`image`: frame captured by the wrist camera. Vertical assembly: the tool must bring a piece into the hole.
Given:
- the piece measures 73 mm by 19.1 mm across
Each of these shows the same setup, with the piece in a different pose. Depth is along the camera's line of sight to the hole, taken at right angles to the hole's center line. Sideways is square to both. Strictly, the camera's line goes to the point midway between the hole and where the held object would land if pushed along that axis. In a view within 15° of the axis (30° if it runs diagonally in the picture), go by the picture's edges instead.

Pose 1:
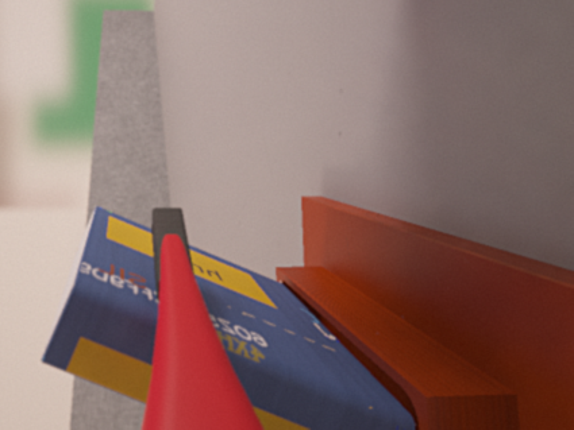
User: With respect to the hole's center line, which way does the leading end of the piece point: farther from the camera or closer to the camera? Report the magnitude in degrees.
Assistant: Farther, 14 degrees
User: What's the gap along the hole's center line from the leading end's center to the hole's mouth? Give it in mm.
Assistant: 4.8 mm

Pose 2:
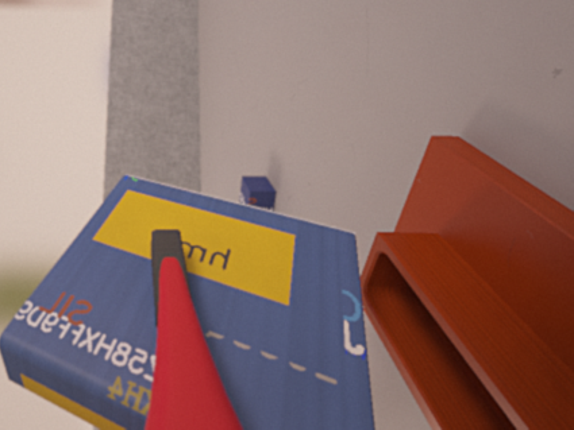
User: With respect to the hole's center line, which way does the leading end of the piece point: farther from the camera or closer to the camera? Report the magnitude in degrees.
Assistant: Closer, 13 degrees
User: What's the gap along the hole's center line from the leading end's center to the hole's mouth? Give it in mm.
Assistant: 23.8 mm

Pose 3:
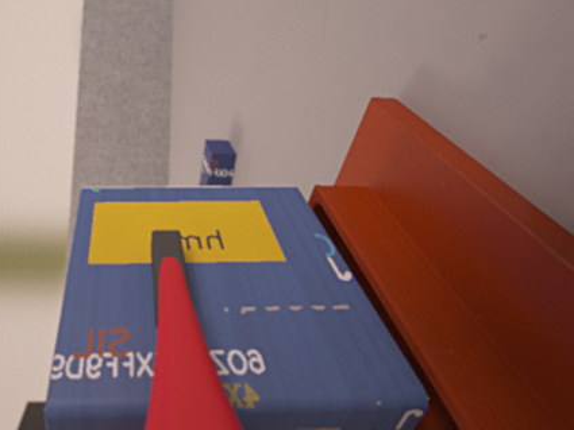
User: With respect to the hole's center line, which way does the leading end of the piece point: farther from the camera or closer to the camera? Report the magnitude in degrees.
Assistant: Closer, 2 degrees
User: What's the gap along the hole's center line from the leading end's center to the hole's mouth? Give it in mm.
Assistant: 1.6 mm

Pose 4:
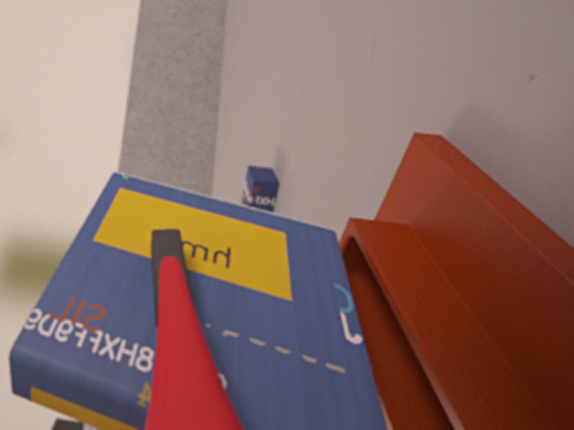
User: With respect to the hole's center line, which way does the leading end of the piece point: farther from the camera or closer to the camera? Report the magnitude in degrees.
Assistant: Closer, 3 degrees
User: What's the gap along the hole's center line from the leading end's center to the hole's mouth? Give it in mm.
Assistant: 11.9 mm

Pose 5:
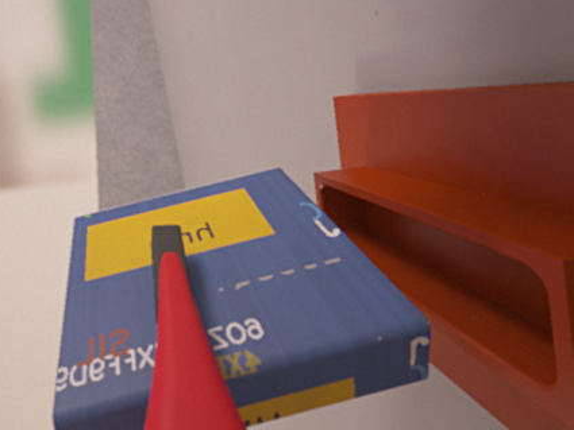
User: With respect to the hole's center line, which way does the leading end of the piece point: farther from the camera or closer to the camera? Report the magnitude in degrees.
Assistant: Closer, 3 degrees
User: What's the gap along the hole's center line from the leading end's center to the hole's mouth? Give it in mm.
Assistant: 9.2 mm

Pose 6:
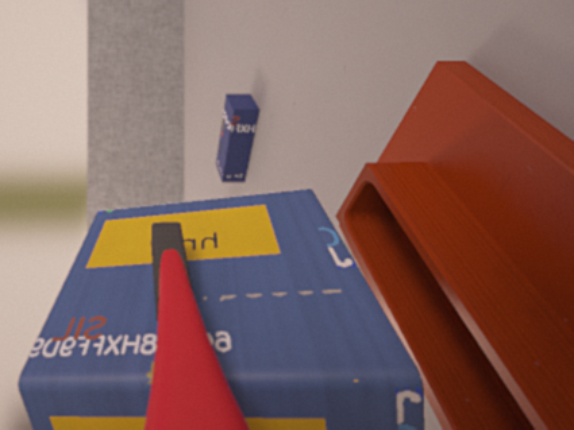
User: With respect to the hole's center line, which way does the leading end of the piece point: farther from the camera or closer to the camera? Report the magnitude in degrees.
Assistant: Closer, 16 degrees
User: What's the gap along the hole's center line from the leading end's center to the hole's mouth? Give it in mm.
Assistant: 14.9 mm

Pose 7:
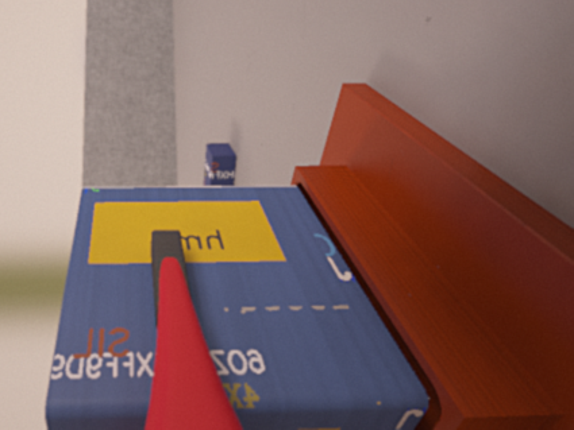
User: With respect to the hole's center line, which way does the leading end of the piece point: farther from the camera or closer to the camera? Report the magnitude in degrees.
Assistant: 0 degrees
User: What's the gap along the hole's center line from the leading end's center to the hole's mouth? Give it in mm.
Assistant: 0.6 mm

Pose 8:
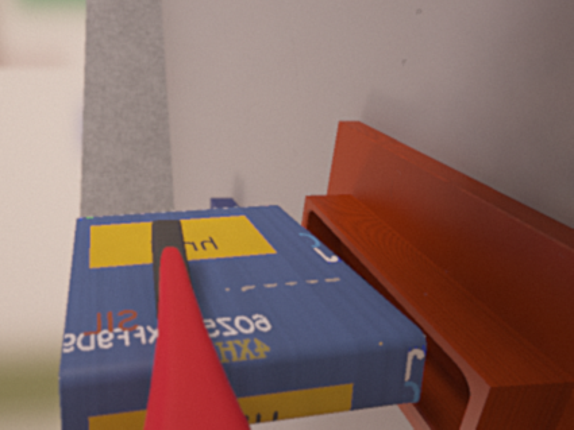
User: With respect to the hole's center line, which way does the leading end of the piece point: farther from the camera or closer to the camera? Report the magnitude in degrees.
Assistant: Farther, 2 degrees
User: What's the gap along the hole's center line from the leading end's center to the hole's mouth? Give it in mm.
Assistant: 12.4 mm
